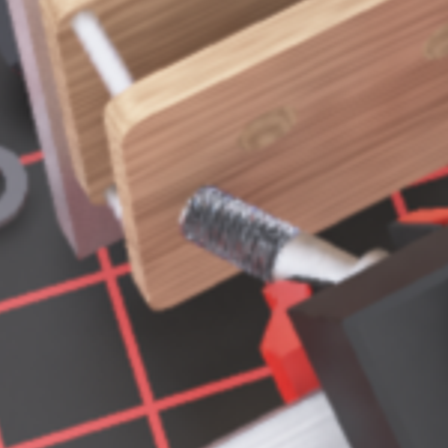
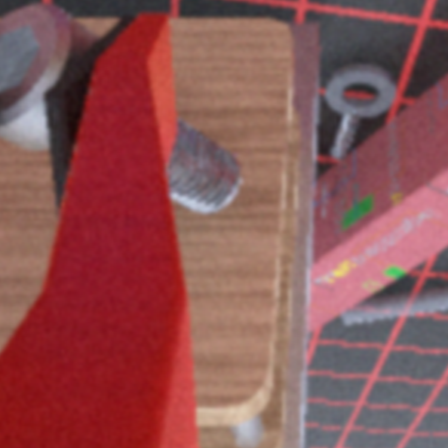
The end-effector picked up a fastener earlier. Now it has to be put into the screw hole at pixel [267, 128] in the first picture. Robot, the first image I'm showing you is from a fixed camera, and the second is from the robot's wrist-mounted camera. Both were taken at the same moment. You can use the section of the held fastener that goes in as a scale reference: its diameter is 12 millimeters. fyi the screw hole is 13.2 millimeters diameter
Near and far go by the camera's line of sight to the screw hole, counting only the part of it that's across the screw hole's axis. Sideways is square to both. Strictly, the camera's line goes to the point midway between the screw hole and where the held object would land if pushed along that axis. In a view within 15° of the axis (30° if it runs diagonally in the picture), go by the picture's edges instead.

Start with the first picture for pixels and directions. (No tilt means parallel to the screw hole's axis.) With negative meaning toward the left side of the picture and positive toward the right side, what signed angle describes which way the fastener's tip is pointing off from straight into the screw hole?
-28°

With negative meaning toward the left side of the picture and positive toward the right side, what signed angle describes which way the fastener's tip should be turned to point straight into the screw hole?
+28°

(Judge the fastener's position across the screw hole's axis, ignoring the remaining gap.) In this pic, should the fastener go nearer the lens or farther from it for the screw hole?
Nearer

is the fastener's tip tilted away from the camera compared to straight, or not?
yes

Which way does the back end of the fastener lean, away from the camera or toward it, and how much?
Toward the camera, 7 degrees.

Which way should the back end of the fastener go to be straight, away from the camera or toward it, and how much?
Away from the camera, 7 degrees.

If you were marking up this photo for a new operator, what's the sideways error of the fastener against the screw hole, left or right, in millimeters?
Left, 19.5 mm

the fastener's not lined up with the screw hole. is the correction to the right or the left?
to the right

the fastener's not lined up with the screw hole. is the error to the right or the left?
to the left
